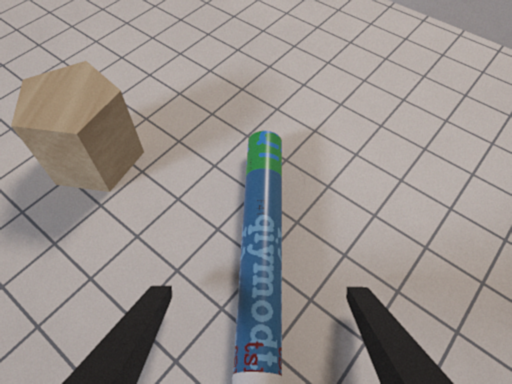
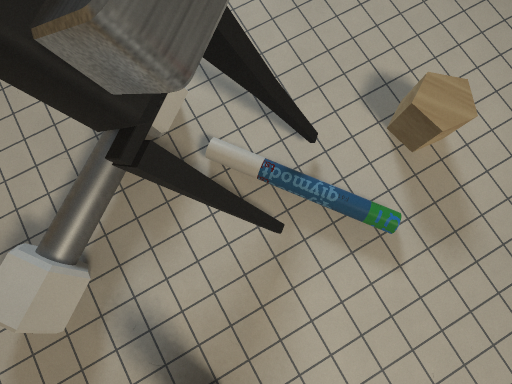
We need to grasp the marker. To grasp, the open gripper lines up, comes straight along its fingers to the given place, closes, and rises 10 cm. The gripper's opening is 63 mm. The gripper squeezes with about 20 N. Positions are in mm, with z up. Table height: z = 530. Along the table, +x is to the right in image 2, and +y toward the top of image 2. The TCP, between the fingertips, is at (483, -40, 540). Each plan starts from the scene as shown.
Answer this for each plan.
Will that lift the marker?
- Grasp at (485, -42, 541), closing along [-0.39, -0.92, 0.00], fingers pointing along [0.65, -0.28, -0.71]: Yes.
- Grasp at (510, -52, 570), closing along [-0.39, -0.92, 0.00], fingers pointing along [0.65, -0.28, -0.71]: No.
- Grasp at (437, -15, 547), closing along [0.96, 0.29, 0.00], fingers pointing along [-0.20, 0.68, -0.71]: No.
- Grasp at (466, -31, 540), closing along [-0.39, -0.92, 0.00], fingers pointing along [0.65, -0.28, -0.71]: Yes.
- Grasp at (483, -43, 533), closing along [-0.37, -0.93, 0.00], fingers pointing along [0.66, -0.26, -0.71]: Yes.
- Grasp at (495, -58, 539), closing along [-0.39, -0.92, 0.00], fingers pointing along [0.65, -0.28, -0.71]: Yes.
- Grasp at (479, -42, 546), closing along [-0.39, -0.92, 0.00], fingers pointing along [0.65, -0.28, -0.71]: No.
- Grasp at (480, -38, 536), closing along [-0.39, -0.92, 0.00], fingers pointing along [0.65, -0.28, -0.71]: Yes.
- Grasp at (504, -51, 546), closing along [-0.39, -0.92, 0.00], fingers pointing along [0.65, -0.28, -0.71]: No.
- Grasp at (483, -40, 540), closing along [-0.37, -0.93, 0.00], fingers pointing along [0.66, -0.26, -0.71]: Yes.
